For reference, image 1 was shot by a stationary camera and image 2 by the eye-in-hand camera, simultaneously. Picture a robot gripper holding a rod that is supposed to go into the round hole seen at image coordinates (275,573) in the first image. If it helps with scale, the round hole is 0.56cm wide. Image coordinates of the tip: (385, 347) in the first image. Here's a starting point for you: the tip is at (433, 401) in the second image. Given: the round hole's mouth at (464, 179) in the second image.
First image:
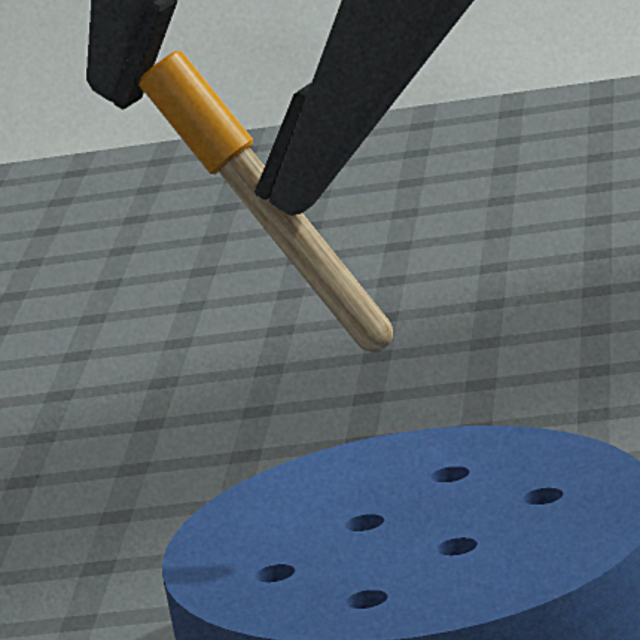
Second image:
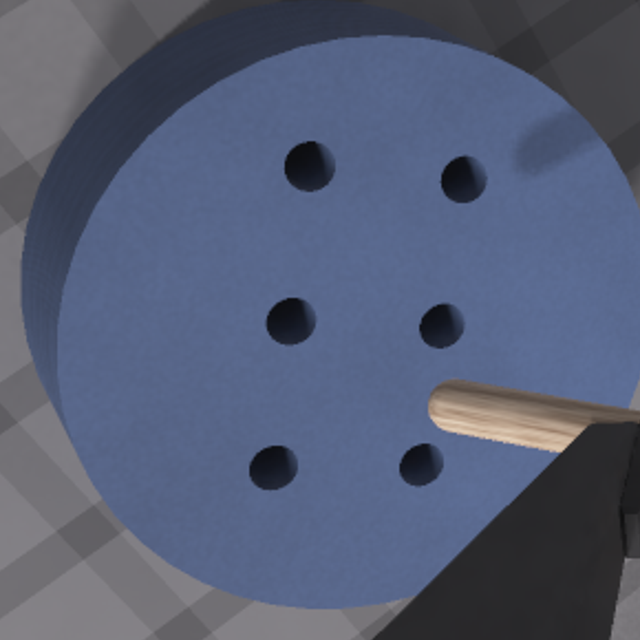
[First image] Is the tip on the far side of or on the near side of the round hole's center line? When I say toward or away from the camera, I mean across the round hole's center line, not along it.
Far side
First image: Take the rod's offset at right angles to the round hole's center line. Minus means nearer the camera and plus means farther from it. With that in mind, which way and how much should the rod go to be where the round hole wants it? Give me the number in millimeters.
-1.5 mm
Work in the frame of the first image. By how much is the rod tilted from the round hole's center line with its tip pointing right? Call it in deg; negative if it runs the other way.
+28.3
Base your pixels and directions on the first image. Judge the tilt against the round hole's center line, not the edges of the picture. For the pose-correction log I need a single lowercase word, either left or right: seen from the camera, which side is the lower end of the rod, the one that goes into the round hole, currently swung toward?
right
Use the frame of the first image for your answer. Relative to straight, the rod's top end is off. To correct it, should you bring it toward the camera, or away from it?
toward
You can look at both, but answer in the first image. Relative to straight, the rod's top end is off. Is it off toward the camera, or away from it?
away
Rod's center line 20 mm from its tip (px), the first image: (292, 232)
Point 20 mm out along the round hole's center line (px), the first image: (249, 440)
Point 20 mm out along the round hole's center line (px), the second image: (533, 227)
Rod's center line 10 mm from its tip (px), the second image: (518, 416)
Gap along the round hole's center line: 29.2 mm
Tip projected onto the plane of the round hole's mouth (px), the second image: (342, 310)
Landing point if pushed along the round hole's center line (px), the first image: (420, 543)
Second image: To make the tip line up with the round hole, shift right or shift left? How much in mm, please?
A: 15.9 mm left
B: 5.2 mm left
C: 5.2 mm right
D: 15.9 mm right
D
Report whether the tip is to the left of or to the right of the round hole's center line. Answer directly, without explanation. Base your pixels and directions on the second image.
Left
